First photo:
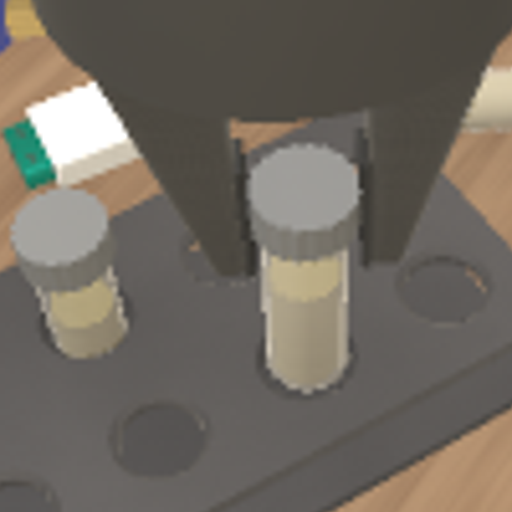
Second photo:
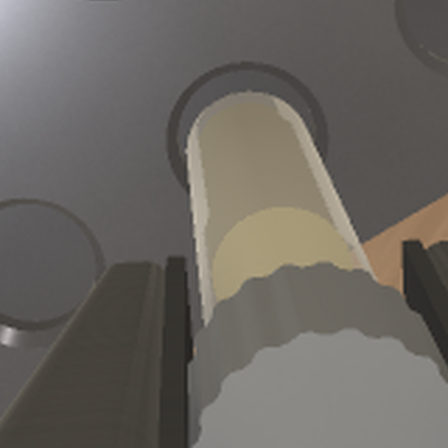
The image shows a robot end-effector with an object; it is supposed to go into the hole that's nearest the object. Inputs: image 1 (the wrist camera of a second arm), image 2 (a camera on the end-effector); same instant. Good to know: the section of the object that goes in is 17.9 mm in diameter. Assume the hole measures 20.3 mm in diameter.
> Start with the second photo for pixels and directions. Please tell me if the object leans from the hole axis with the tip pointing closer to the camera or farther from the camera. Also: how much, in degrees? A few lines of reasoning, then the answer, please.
Tip at [247, 148]
50 mm back along its center line: [307, 365]
If it were straight, that would be at [283, 353]
The difference has a component of 16.1 px farther from the camera
At about 10.39 px/mm, that's 16.1 / 10.39 = 1.5 mm
Its tail end leans asin(1.5 / 50) = 2° that way, so its tip points closer to the camera
=> 2 deg closer

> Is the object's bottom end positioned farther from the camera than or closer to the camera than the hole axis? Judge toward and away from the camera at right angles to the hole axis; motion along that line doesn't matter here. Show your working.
The second photo: tip at [247, 148], hole at [247, 140]
The first photo: tip at [306, 360], hole at [306, 358]
Let g be the gap along the axis, d the offset away from the second photo's camera, and s the offset to the right in the second photo
s ≈ -0.1 mm
In the second photo it looks 1.1 mm out along the axis: 0.36 g + 0.93 d = 1.1
In the first photo it looks -0.5 mm out along the axis: 0.57 g - 0.82 d + 0.06 s = -0.5
Solving: g = 0.5 mm, d = 1.0 mm
=> farther

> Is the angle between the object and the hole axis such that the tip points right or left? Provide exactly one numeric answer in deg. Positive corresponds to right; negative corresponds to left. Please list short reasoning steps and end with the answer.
Tip at [247, 148]
50 mm back along its center line: [307, 365]
If it were straight, that would be at [283, 353]
The difference has a component of 21.7 px right
At about 11.09 px/mm, that's 21.7 / 11.09 = 2.0 mm
Its tail end leans asin(2.0 / 50) = 2° that way, so its tip points left
=> -2
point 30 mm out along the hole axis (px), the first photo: [299, 278]
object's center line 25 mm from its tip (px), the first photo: [305, 297]
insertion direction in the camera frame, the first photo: [-0.03, 0.59, 0.81]
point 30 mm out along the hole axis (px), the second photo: [264, 237]
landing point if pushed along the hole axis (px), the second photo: [247, 147]
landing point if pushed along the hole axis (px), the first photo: [306, 361]
